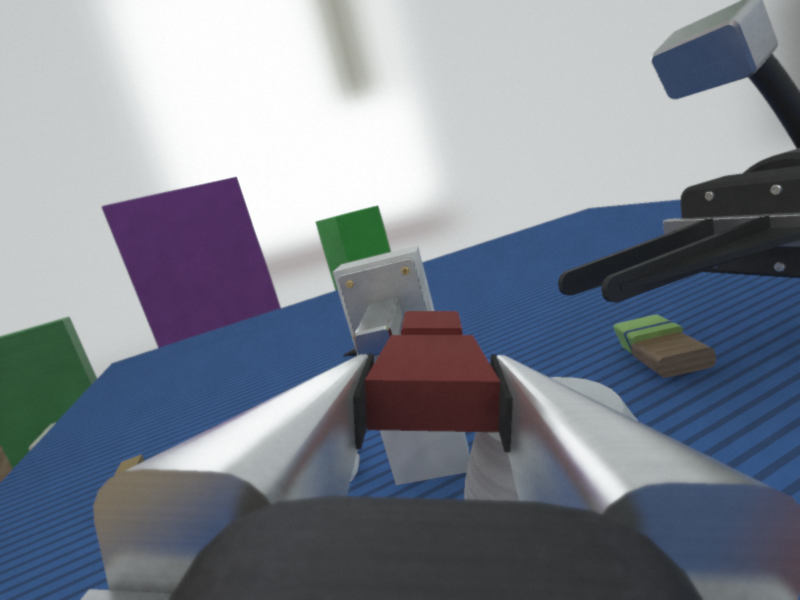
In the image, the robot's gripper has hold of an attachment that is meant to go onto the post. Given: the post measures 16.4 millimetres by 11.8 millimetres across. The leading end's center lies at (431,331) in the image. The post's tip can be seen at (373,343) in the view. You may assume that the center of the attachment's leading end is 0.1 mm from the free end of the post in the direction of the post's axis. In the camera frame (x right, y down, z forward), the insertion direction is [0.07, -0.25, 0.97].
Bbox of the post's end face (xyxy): [354, 328, 393, 357]
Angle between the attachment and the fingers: 0 degrees
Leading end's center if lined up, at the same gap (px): (373,343)
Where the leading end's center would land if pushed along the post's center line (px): (431,331)
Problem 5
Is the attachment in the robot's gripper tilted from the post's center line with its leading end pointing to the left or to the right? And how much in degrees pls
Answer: 0 degrees
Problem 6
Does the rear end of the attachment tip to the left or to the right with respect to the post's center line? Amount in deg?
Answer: 0 degrees
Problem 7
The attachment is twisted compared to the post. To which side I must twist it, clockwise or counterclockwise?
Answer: Counterclockwise
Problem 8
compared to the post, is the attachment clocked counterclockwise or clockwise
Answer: clockwise
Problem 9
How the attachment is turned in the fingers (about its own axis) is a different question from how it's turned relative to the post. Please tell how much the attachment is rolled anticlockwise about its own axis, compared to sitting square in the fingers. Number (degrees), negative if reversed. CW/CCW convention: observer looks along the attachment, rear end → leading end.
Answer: 0
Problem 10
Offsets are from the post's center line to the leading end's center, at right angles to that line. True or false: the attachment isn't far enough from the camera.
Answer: True
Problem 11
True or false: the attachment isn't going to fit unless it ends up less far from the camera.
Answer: False
